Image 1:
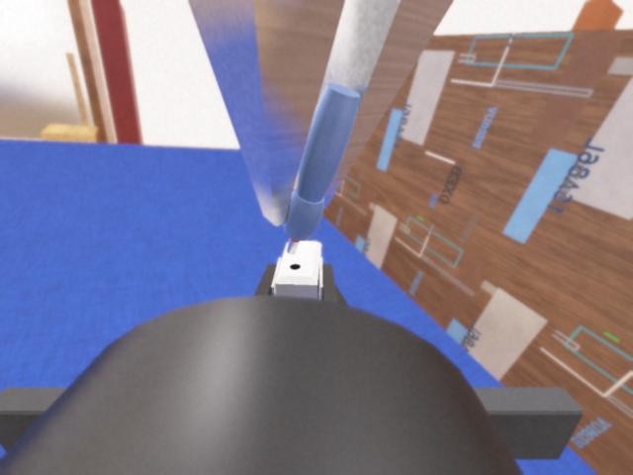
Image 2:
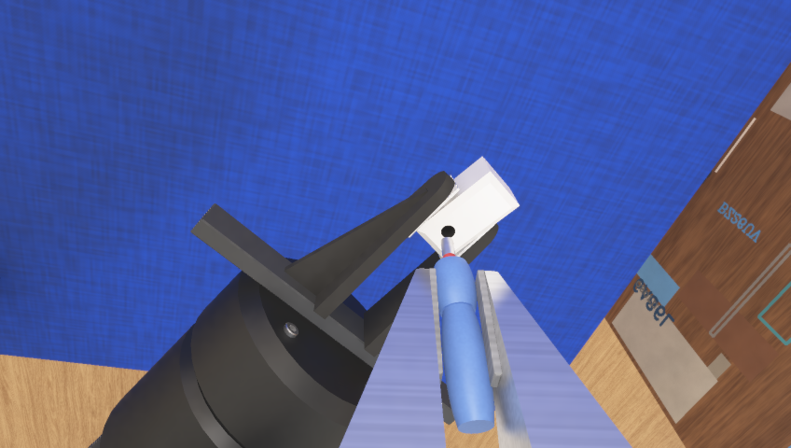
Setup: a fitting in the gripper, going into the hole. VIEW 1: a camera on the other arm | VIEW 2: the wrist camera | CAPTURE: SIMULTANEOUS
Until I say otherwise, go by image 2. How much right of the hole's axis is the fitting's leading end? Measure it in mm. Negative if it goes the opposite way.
-1
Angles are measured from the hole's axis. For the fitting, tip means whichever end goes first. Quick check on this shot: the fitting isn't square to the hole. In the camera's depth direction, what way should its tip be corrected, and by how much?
Away from the camera, 21°
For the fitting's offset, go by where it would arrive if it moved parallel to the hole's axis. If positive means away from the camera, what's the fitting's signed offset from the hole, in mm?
-1 mm
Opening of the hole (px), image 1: (295,266)
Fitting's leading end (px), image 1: (291,251)
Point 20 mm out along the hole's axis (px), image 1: (292,216)
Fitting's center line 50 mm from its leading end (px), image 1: (337,108)
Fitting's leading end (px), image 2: (446,240)
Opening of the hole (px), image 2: (448,231)
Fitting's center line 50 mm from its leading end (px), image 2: (473,408)
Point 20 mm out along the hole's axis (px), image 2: (455,264)
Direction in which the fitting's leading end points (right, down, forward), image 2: [-0.05, -0.73, 0.68]
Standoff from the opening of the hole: 7 mm
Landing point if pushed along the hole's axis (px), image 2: (444,230)
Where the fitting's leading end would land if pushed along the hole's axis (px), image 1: (292,267)
